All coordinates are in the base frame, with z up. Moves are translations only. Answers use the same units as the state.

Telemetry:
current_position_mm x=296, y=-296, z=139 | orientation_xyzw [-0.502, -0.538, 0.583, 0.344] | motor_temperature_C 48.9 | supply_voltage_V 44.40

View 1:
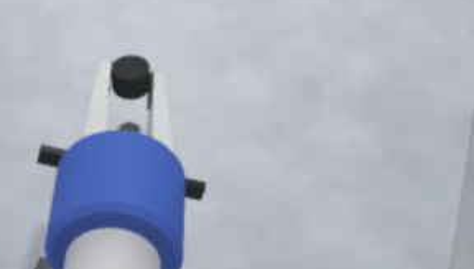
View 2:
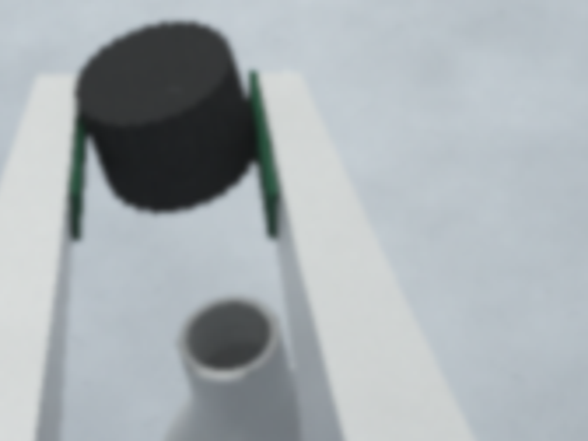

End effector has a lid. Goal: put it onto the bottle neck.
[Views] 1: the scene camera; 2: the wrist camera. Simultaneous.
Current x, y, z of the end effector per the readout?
x=296, y=-296, z=139
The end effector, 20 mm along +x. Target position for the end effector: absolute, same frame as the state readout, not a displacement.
x=316, y=-296, z=139
